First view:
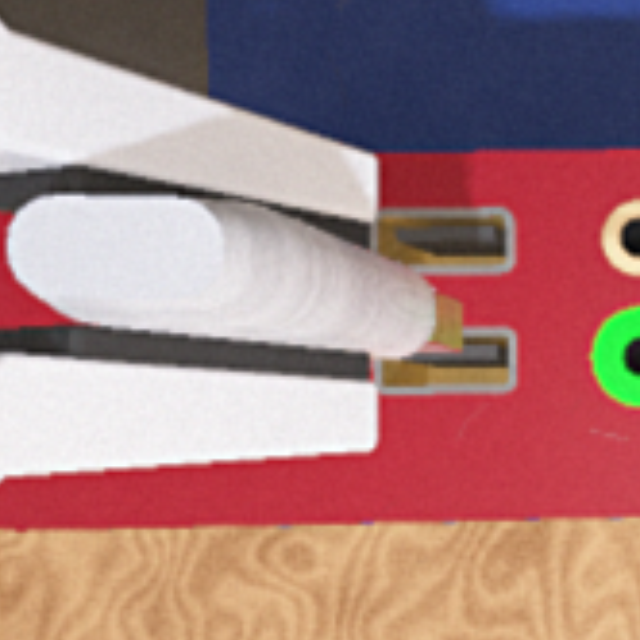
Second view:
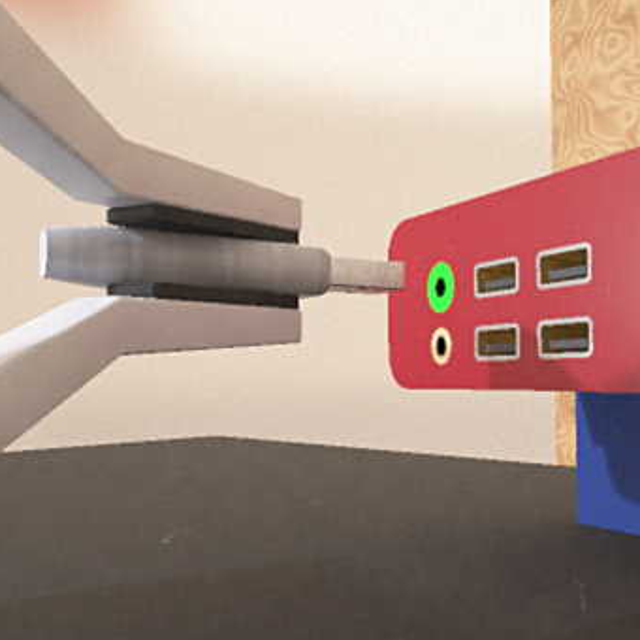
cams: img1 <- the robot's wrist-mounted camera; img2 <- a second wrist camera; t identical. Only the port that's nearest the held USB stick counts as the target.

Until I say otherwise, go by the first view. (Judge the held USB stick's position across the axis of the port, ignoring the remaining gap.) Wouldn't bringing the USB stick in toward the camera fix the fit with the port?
No

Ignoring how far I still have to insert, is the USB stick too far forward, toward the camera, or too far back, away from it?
It's too far forward.

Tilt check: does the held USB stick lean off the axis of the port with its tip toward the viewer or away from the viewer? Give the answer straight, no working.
Away
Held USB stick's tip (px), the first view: (391, 326)
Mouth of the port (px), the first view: (445, 360)
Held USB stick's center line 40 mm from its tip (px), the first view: (163, 261)
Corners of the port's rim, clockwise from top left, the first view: (380, 336), (508, 334), (509, 384), (381, 387)
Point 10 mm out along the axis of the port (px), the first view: (404, 352)
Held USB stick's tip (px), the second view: (390, 279)
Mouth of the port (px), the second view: (495, 278)
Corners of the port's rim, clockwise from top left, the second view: (476, 268), (515, 260), (516, 288), (477, 294)
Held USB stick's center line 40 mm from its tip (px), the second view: (95, 257)
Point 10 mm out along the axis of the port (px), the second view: (447, 273)
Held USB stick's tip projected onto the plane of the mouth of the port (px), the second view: (487, 287)
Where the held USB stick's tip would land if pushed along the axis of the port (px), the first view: (471, 345)
